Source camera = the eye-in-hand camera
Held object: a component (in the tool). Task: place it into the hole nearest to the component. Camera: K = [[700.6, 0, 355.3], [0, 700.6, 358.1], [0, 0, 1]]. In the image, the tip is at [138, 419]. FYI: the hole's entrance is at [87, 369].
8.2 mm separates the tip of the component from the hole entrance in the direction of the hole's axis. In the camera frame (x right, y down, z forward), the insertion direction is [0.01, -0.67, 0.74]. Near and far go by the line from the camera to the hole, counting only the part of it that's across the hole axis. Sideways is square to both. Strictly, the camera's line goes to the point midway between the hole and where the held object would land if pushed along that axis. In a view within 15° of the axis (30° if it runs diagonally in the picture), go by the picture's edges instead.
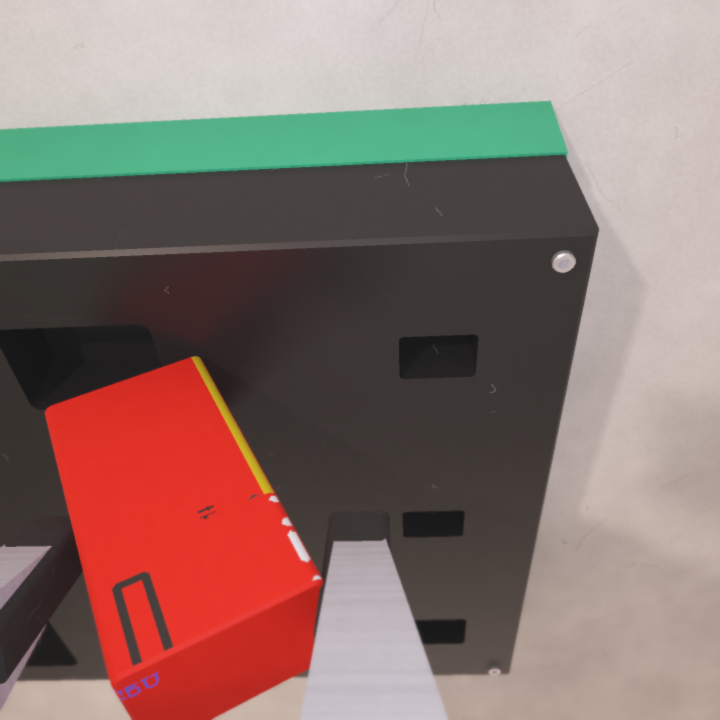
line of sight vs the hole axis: 47°
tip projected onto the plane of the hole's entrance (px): [148, 390]
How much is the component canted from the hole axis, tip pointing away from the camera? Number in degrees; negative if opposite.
17
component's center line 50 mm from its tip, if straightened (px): [55, 673]
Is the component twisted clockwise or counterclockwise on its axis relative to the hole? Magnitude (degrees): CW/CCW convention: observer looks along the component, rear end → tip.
0°
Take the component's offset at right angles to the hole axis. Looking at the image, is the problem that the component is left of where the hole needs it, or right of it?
It's right of it.
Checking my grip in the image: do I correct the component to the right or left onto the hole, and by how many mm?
Left, 12 mm
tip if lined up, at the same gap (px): [74, 398]
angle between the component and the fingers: 35°
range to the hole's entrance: 15.1 cm
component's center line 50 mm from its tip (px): [219, 626]
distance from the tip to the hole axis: 0.012 m
